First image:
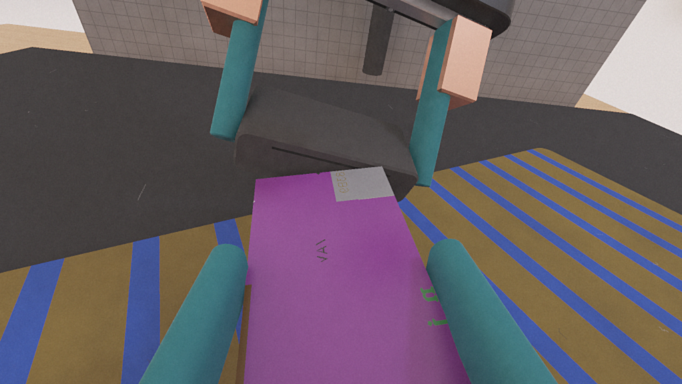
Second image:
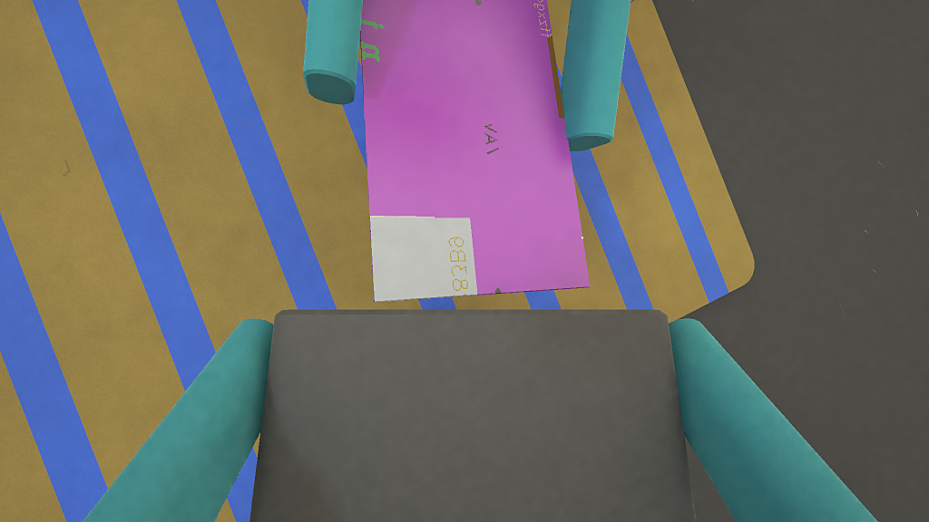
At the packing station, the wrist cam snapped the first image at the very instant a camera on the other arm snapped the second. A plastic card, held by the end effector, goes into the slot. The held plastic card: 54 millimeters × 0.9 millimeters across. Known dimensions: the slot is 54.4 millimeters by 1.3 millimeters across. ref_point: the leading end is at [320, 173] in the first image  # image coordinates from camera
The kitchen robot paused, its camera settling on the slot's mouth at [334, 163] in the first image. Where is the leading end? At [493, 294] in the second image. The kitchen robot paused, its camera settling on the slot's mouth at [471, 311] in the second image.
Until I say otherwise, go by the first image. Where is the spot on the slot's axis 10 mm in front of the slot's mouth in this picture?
[335, 179]

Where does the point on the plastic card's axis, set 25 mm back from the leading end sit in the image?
[327, 218]

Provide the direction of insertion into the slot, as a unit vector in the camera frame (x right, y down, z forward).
[-0.03, -0.73, 0.68]

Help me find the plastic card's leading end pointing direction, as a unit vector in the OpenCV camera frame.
[-0.14, -0.69, 0.71]

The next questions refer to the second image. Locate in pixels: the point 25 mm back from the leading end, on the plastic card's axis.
[482, 190]

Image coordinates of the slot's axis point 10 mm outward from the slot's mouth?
[471, 266]

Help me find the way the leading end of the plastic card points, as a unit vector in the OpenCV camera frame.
[0.09, 0.98, -0.16]

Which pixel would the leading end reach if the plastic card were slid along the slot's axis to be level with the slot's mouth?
[494, 313]

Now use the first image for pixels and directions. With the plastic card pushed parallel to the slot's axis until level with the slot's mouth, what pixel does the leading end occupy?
[320, 166]

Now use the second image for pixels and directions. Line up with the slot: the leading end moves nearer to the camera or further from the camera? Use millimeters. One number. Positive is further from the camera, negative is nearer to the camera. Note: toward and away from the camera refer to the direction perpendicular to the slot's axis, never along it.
-4.1

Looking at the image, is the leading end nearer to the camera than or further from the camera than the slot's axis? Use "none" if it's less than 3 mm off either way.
further

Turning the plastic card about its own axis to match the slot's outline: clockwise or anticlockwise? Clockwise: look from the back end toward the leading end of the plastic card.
clockwise

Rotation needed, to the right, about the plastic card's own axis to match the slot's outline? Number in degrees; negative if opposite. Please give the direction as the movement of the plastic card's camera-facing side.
-19.8

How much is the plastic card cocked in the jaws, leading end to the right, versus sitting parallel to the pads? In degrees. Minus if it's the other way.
6.4

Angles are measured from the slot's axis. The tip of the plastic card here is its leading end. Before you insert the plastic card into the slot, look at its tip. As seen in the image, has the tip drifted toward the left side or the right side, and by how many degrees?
The right side, 4.8 degrees

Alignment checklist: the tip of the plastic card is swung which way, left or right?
right

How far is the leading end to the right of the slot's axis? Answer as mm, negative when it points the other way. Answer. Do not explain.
5.1

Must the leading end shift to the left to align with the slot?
yes

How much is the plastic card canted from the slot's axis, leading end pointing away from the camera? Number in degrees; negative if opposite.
5.1

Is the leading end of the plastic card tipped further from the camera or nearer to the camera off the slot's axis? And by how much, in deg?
5.1° further

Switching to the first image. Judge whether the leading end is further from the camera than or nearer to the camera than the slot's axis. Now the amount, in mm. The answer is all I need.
1.8 mm further

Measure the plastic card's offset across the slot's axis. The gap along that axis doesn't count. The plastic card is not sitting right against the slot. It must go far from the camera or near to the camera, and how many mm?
Near to the camera, by 1.8 mm.

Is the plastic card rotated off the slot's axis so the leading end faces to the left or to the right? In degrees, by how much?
6.4° left

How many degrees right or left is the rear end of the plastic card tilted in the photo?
6.4° right.
